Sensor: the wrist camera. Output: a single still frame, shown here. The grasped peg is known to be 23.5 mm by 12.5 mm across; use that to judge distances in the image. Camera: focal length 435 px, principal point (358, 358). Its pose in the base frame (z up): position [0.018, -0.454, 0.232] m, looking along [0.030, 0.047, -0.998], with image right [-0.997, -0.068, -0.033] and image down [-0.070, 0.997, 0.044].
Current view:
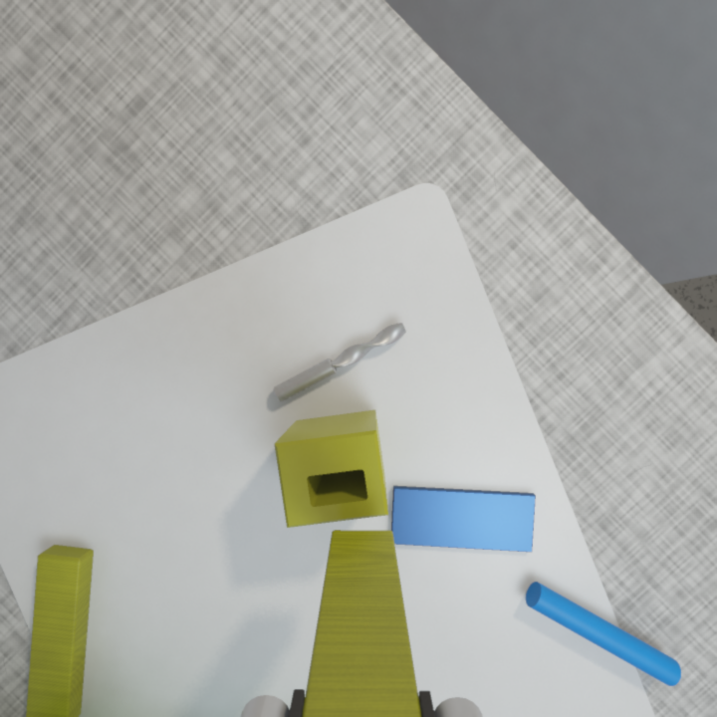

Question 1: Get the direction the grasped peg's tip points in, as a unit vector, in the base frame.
[0.02, 0.01, -1.00]
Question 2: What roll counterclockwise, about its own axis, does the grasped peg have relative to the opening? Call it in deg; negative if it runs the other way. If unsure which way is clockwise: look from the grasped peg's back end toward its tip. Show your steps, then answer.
Across its tip, its midline runs from (334, 544) to (389, 544)
Matched to the opening, that would run from (335, 548) to (389, 541)
So it's rolled about 8° clockwise
=> -8
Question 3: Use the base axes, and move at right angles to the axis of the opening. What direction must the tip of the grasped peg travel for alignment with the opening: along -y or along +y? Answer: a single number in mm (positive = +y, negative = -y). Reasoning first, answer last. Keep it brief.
Move right ≈ -12.9 mm, along [-1.00, 0.06, 0.00]
Move to the far side ≈ -15.6 mm, along [0.06, 1.00, 0.00]
y: -12.9 × 0.06 + -15.6 × 1.0 = -16.4 mm
=> -16.4
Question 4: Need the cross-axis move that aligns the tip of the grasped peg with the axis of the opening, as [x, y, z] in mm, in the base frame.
[11.9, -16.4, 0.0]
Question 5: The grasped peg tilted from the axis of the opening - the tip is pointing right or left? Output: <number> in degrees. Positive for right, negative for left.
-1
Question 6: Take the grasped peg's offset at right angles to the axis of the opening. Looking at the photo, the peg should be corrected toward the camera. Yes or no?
Yes
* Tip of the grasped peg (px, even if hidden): (362, 544)
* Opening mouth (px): (337, 488)
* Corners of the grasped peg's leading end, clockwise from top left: (334, 531), (389, 532), (389, 557), (334, 557)
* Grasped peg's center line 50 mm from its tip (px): (362, 630)
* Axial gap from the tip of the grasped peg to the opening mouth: 13.9 mm
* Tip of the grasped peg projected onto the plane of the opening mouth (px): (363, 529)
